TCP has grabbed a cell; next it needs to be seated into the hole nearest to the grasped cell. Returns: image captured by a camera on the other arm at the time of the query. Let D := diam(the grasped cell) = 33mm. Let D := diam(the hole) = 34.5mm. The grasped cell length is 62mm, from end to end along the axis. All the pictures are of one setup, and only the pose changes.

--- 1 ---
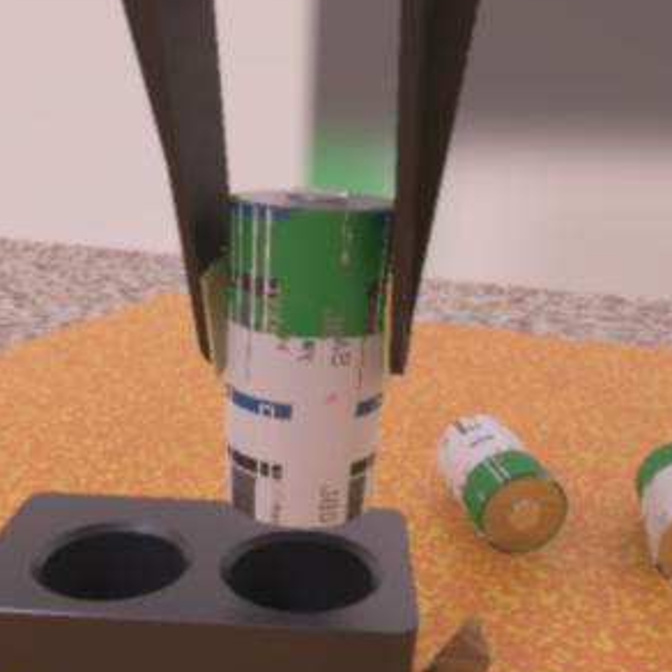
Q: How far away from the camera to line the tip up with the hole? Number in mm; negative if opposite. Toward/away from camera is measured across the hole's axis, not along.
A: -2
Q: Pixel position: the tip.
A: x=298, y=494
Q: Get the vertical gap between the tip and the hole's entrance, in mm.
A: 18

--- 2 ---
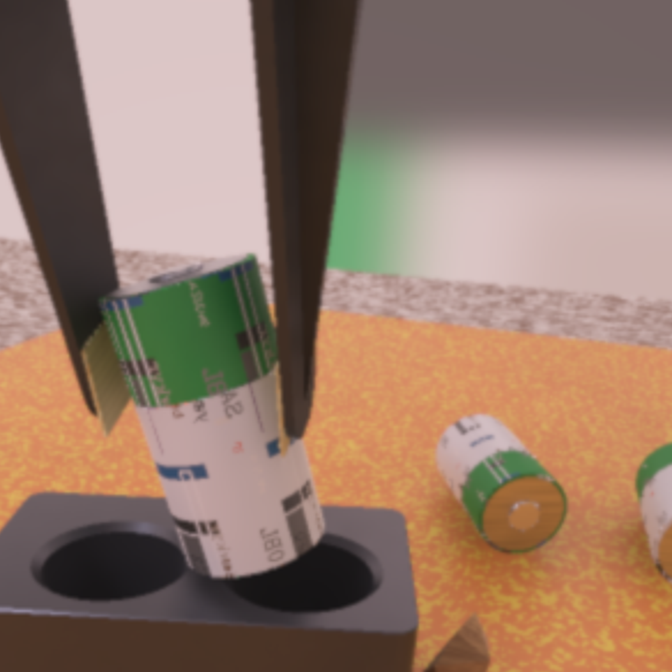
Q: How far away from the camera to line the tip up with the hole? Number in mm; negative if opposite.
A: -2
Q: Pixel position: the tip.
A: x=256, y=542
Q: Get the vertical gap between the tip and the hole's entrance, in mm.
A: 5

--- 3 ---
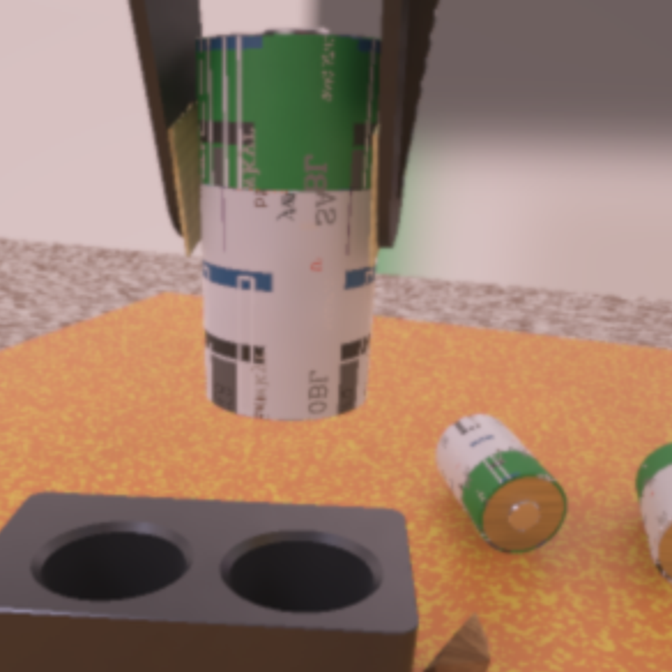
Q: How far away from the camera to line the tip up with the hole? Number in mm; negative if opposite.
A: 1
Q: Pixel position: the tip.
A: x=286, y=394
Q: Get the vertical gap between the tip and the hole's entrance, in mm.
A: 42

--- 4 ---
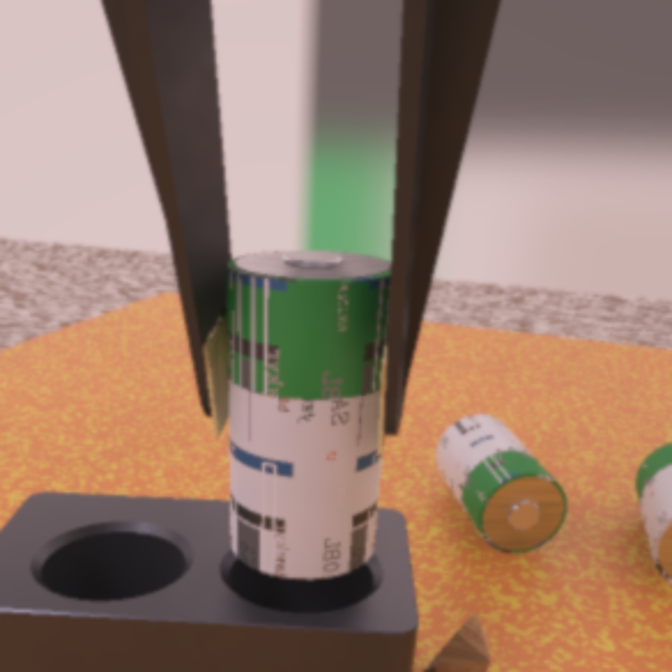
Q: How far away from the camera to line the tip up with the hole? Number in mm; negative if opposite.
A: 0
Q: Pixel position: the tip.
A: x=302, y=542
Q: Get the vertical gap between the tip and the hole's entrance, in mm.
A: 7

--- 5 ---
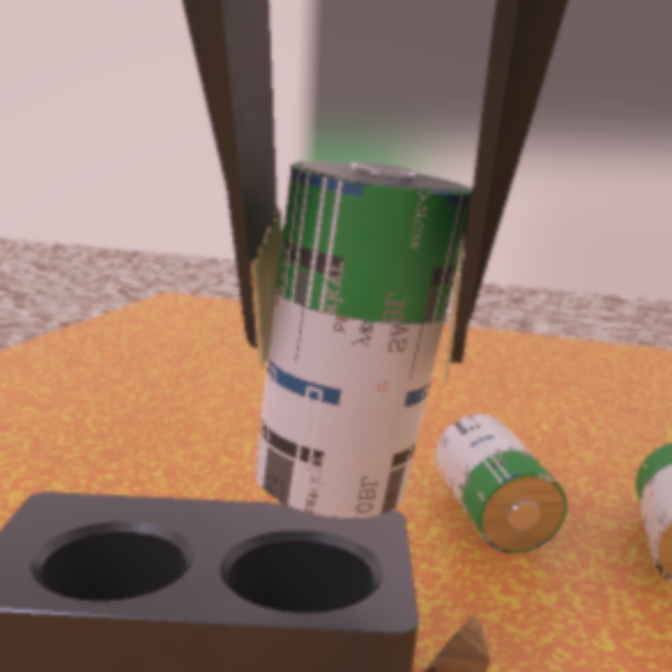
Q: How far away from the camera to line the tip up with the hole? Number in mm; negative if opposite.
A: 1
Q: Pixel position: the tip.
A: x=329, y=482
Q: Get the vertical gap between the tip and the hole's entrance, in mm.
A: 23
